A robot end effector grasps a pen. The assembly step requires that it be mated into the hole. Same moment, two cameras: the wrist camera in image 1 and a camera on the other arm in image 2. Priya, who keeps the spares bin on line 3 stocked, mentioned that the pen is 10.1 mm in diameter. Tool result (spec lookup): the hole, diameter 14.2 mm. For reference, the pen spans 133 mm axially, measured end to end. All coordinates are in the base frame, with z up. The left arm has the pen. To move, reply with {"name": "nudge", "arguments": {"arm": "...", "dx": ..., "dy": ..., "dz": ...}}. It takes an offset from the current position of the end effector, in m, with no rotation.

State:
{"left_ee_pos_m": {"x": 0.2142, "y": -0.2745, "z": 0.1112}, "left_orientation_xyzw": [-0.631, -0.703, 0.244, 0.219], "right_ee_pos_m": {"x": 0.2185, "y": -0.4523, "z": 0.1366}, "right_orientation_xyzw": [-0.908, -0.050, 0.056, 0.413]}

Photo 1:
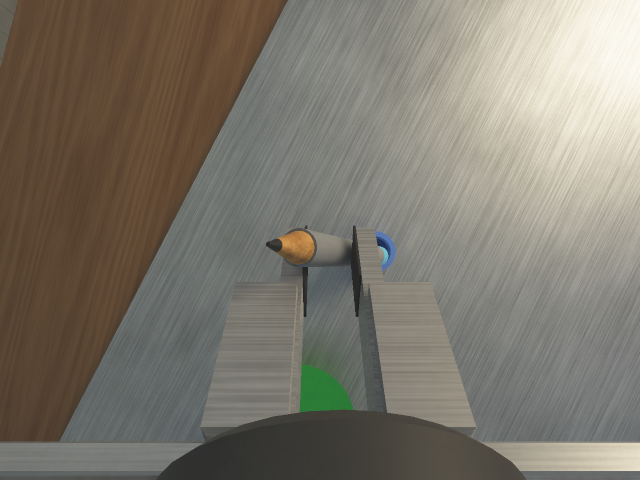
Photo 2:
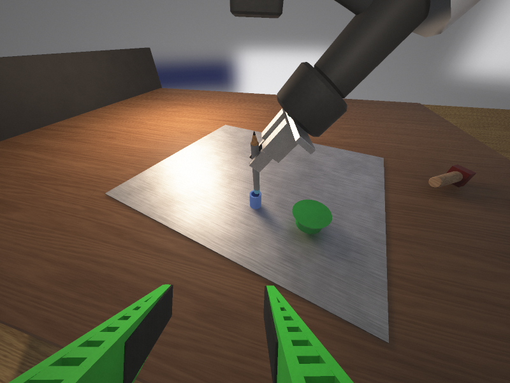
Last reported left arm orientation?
[-0.631, -0.703, 0.244, 0.219]
